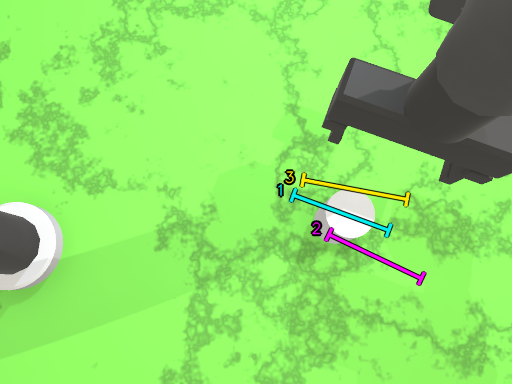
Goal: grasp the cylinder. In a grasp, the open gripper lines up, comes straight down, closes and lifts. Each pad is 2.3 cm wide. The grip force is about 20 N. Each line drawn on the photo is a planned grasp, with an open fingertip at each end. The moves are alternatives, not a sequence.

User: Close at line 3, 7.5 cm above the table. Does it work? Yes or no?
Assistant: No

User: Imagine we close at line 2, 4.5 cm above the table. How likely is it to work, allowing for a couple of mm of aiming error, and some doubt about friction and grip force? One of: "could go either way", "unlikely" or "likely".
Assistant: unlikely
